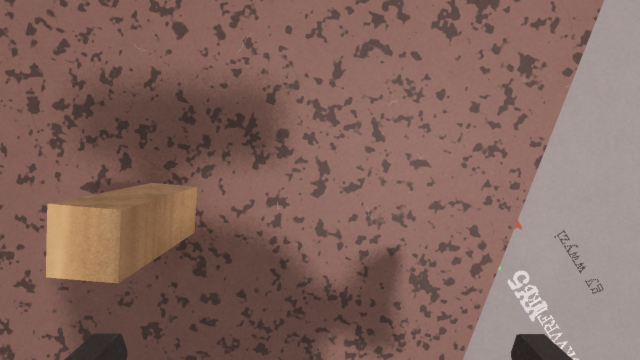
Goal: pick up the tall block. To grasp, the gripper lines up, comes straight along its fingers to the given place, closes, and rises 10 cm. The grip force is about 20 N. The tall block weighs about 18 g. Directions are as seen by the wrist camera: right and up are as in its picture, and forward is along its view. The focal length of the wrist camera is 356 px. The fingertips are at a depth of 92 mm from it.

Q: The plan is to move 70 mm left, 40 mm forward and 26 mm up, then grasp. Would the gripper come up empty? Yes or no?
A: No

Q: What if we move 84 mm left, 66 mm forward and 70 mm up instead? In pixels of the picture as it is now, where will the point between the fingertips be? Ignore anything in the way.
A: (132, 117)

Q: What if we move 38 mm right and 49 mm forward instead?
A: (414, 286)

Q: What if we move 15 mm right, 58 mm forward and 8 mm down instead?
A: (355, 298)
